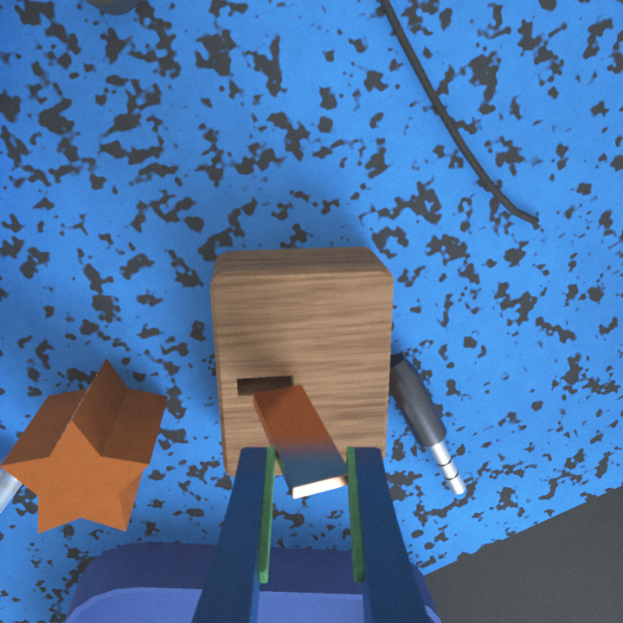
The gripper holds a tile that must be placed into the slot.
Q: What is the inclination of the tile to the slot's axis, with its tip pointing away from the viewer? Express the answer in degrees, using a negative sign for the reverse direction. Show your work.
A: Tip at (277, 393)
30 mm back along its center line: (310, 460)
If it were straight, that would be at (283, 449)
The difference has a component of 16.9 px away from the viewer
At about 3.18 px/mm, that's 16.9 / 3.18 = 5.3 mm
Its rear end leans asin(5.3 / 30) = 10° that way, so its tip points toward the viewer
Answer: -10
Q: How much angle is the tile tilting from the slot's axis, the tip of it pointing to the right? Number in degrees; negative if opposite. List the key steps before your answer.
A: Tip at (277, 393)
30 mm back along its center line: (310, 460)
If it were straight, that would be at (283, 449)
The difference has a component of 26.4 px to the right
At about 3.78 px/mm, that's 26.4 / 3.78 = 7.0 mm
Its rear end leans asin(7.0 / 30) = 13° that way, so its tip points to the left
Answer: -13
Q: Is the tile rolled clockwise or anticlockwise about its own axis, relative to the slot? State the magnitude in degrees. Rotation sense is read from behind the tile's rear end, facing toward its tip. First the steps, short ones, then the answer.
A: Across its tip, its midline runs from (252, 398) to (300, 389)
Matched to the slot, that would run from (252, 398) to (300, 388)
So it's rolled about 1° clockwise
Answer: Clockwise, 1°
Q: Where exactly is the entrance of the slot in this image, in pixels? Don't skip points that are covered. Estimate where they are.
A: (265, 386)
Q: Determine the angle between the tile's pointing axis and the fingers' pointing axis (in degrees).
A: 21°
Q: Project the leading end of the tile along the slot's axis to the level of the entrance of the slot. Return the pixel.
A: (276, 388)
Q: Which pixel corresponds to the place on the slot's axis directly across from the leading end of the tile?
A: (265, 391)
